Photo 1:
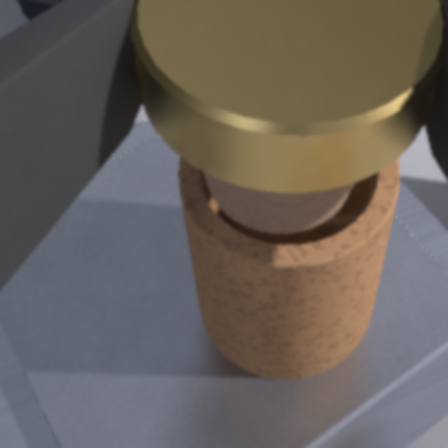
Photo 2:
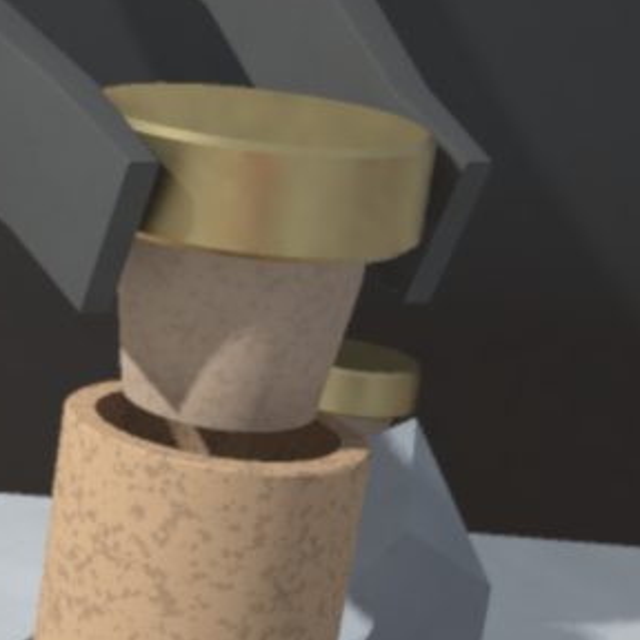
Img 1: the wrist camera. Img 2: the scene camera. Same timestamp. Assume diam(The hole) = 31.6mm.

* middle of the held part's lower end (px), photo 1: (279,170)
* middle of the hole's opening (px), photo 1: (289,165)
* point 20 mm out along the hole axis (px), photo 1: (291,92)
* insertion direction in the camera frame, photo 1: [-0.02, 0.66, 0.75]
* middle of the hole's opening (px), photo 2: (216,422)
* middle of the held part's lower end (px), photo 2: (218,398)
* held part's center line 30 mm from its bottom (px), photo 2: (250,173)
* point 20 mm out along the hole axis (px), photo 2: (240,272)
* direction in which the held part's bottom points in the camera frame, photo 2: [-0.08, 0.96, 0.28]
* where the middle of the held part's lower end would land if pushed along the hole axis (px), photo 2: (215,416)
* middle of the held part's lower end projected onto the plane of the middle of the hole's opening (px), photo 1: (279,178)

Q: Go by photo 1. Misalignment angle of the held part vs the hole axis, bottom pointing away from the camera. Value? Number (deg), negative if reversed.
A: -2

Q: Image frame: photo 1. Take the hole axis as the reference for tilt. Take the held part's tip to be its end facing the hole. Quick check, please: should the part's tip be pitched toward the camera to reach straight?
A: No

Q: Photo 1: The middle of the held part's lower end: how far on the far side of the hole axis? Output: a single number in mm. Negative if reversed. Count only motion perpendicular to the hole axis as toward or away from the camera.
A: -2.8

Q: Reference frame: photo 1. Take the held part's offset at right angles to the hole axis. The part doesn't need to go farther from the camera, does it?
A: Yes, it does.

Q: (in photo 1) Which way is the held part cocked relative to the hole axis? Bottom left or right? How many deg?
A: left, 2°

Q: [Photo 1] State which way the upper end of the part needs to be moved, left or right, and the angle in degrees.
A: Left, 2 degrees
